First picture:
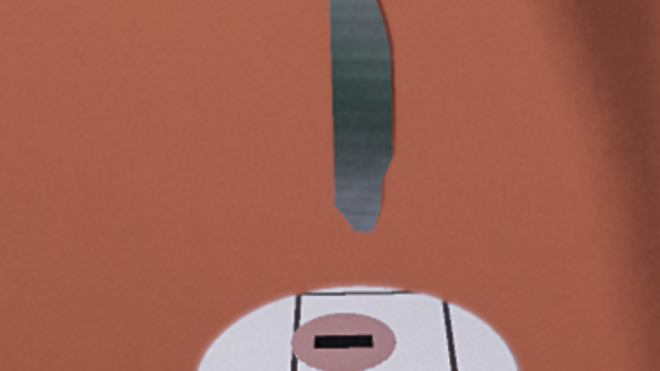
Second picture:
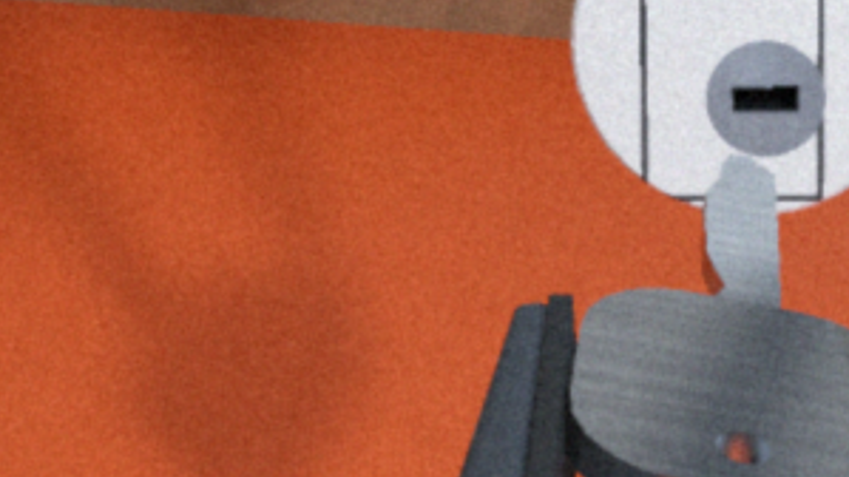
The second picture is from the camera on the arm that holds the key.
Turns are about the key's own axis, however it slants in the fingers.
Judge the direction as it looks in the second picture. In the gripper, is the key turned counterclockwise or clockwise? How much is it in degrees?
Clockwise, 12°
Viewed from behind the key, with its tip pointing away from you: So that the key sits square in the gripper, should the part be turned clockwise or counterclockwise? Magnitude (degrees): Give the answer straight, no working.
Counterclockwise, 12°
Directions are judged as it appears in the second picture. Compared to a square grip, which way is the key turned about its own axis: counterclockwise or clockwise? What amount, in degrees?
Clockwise, 12°
